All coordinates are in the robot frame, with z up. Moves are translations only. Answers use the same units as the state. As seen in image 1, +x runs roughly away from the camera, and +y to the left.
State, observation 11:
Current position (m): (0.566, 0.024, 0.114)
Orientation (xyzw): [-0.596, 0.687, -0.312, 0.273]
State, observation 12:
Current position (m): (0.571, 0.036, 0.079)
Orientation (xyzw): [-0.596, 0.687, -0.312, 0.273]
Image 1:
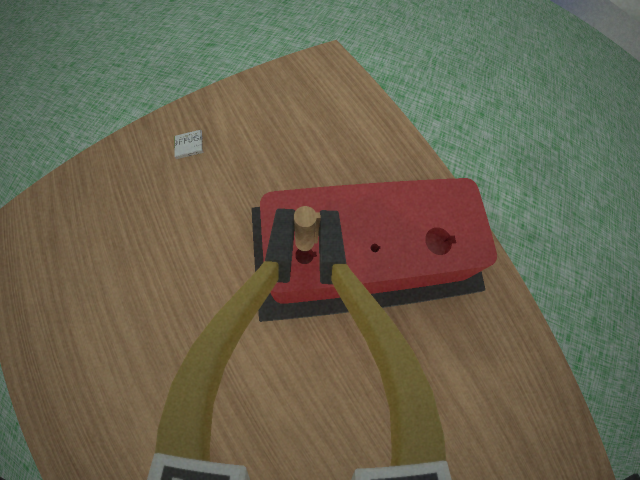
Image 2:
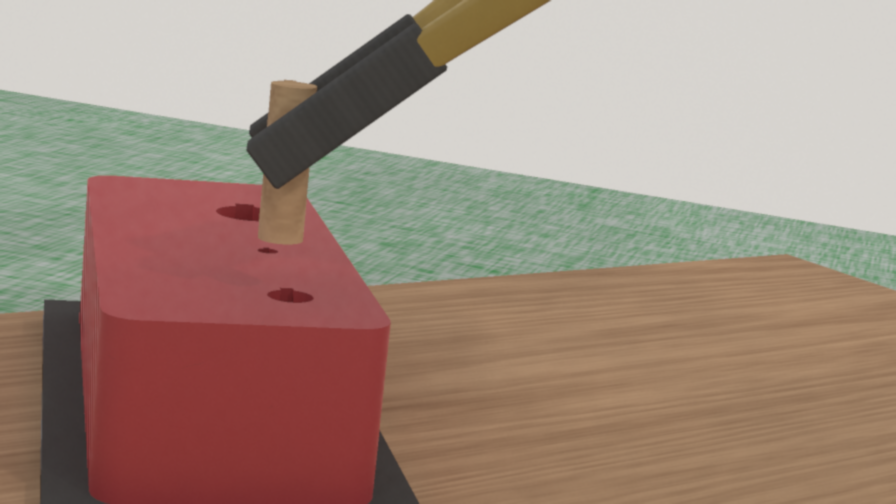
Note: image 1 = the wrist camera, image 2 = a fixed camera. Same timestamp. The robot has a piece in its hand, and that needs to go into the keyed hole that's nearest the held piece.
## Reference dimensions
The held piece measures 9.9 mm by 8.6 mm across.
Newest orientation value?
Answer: [-0.596, 0.687, -0.312, 0.273]
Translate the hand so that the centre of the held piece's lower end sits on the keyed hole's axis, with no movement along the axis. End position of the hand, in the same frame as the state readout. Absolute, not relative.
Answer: (0.568, 0.036, 0.079)
